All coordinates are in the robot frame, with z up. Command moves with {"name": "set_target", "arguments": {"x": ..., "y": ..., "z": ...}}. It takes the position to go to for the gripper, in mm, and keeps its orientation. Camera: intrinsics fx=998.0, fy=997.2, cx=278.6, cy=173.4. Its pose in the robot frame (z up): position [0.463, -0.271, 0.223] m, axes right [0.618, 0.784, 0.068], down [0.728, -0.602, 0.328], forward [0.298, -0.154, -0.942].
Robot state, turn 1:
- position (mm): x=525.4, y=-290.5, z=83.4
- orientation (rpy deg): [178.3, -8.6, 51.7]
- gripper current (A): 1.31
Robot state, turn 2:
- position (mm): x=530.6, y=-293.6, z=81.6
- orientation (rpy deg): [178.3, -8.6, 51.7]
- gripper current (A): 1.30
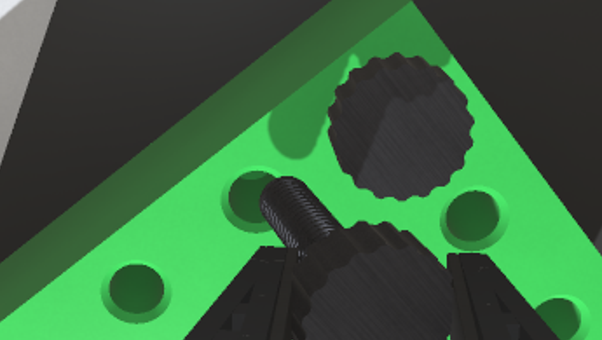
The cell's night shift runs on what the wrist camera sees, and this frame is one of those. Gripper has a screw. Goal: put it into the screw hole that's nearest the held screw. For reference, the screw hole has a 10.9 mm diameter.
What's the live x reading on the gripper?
530.6 mm

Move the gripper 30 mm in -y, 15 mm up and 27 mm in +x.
{"name": "set_target", "arguments": {"x": 557.6, "y": -323.6, "z": 96.6}}

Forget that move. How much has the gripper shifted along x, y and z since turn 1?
x=5.2, y=-3.1, z=-1.8

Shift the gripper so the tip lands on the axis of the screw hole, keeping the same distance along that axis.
{"name": "set_target", "arguments": {"x": 529.9, "y": -298.9, "z": 81.6}}
